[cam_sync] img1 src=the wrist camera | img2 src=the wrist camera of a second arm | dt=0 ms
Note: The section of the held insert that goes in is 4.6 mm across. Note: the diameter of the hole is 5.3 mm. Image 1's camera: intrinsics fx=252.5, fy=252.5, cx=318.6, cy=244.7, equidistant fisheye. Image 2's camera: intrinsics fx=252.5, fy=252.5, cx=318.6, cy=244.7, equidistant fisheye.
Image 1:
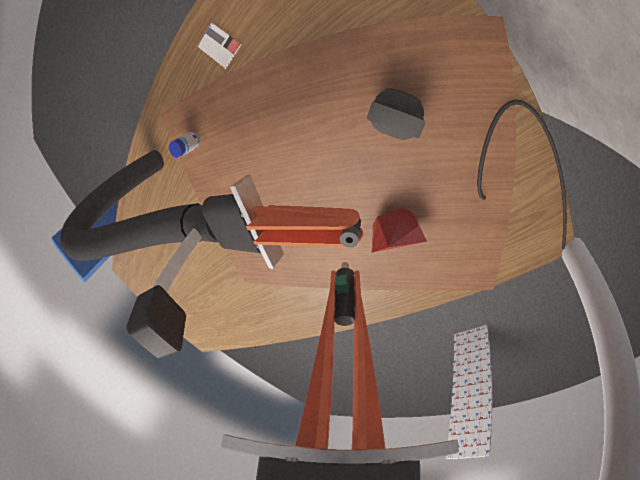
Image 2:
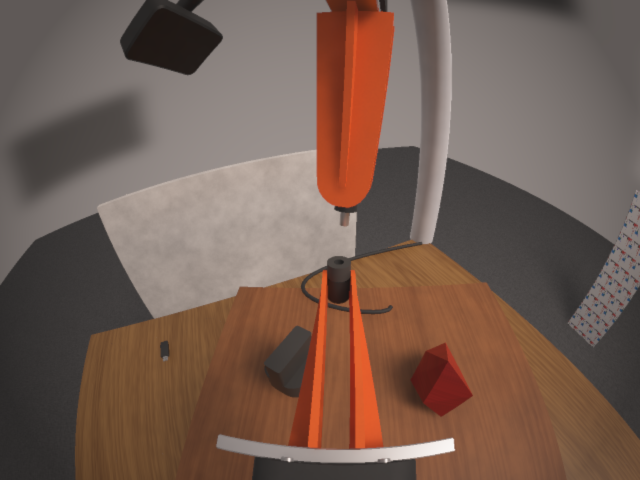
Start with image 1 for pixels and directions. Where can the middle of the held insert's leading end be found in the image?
(344, 264)
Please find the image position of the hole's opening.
(349, 240)
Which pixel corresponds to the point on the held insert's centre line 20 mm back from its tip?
(344, 290)
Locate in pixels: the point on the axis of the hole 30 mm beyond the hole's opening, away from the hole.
(343, 271)
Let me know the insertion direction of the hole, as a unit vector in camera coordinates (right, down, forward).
[0.20, -0.62, 0.76]
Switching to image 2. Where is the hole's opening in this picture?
(338, 262)
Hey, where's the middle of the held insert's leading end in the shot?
(343, 224)
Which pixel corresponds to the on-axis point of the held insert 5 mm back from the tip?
(344, 215)
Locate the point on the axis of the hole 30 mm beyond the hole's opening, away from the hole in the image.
(339, 207)
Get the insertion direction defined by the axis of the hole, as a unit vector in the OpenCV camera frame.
[0.03, 0.88, 0.47]
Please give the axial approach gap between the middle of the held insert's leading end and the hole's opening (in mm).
21.3
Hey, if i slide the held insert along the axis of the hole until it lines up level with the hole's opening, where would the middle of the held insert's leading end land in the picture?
(343, 262)
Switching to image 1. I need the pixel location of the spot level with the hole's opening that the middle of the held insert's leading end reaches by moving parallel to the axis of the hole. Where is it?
(349, 242)
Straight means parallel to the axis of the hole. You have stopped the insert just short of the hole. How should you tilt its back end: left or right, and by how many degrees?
Left, 8°
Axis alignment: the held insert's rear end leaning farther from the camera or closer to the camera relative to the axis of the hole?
farther
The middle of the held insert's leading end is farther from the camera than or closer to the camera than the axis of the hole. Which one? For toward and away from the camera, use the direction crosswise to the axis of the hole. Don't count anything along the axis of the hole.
farther
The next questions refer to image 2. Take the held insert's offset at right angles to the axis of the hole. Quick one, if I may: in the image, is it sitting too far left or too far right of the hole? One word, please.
right
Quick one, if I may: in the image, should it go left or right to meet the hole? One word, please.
left
